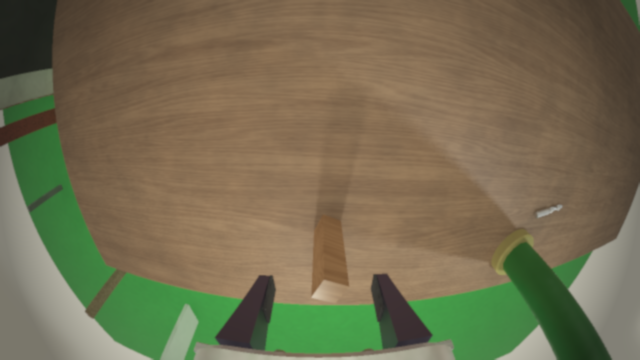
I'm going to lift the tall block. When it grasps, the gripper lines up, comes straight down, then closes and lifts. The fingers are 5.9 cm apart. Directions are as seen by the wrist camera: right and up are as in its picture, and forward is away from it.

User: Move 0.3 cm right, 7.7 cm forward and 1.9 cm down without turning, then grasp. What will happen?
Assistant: It's held firmly, and lifts cleanly.
